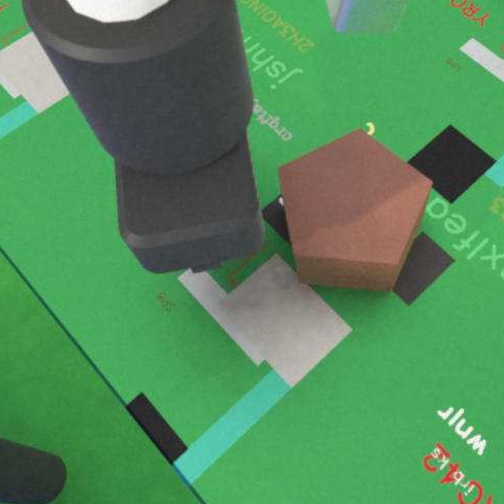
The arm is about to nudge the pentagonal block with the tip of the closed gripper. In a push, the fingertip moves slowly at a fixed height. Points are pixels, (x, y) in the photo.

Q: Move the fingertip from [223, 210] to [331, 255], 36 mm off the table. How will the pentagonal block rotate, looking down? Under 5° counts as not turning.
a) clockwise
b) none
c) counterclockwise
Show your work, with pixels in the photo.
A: In the photo, it goes mostly right.
The center of mass is at [351, 214]. Projected to the push's height, it's at [352, 201].
The push's line passes below the center of mass.
Pushing right, below the center of mass, turns it counterclockwise.
Answer: c
